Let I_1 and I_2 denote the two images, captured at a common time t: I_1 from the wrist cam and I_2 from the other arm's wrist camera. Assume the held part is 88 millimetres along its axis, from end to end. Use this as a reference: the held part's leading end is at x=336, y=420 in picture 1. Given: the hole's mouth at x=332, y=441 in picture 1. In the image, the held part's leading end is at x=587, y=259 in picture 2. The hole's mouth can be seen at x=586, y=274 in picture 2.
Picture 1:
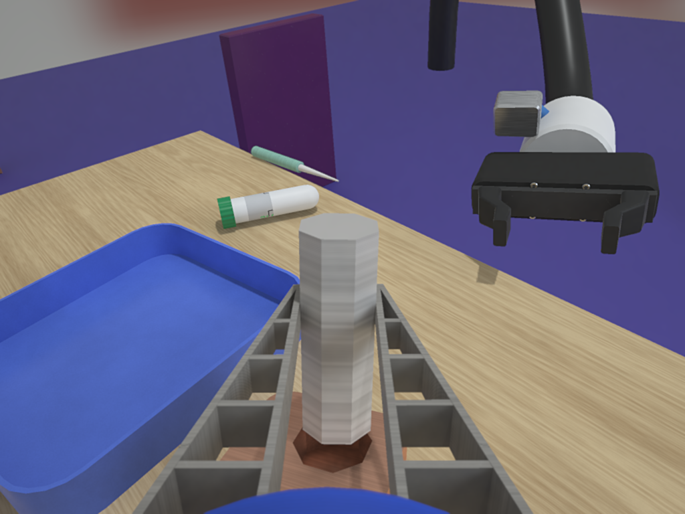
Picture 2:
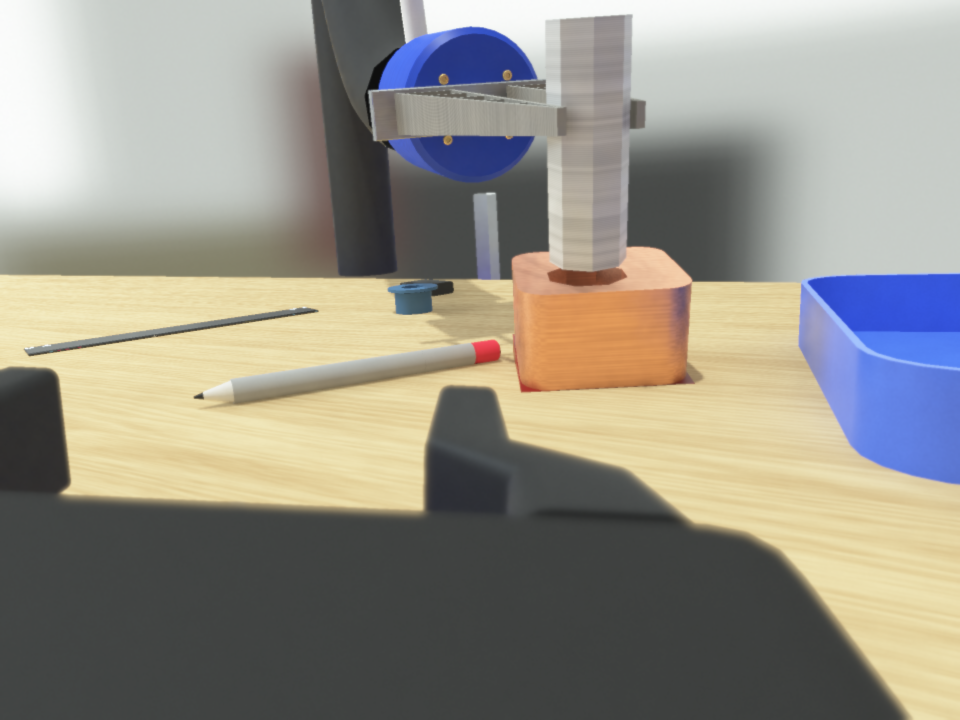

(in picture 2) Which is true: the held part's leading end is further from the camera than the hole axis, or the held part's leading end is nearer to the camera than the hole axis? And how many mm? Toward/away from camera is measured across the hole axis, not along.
Nearer, 5 mm
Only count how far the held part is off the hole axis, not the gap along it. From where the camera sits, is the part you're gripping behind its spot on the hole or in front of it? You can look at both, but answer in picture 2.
In front
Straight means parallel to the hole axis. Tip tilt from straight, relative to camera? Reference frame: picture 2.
3° away from the camera.
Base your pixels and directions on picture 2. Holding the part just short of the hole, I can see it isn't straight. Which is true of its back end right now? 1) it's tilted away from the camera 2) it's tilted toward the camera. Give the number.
2
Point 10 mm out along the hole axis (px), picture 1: x=332, y=423
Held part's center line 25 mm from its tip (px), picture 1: x=337, y=371
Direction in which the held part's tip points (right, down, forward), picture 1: [-0.01, 0.92, 0.40]
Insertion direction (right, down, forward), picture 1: [0.01, 0.90, 0.43]
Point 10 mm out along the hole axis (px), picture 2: x=586, y=250
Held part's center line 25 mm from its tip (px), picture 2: x=588, y=197
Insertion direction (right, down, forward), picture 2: [0.05, 0.92, 0.38]
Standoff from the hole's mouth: 8 mm
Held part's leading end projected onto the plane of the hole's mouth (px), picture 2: x=587, y=278
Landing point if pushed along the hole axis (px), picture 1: x=337, y=434
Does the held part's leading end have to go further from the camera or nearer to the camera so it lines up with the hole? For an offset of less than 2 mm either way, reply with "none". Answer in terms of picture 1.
Nearer
